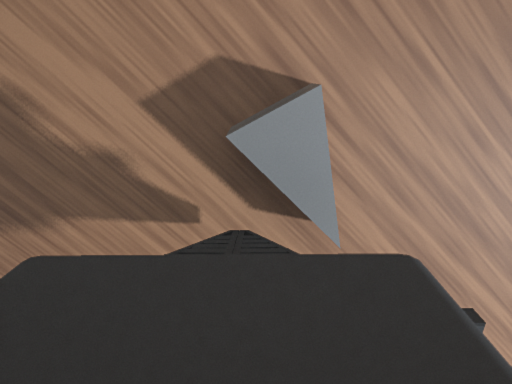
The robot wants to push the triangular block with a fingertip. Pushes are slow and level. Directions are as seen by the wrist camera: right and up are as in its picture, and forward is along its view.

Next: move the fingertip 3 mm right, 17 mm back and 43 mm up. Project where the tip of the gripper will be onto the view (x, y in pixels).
(245, 127)

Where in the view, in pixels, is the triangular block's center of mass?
(294, 155)

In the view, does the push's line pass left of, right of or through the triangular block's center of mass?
Left of it

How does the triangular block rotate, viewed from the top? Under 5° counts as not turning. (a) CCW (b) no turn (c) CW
c

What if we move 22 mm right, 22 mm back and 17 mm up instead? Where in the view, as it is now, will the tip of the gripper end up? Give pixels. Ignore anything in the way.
(299, 197)

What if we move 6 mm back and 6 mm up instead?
(238, 224)
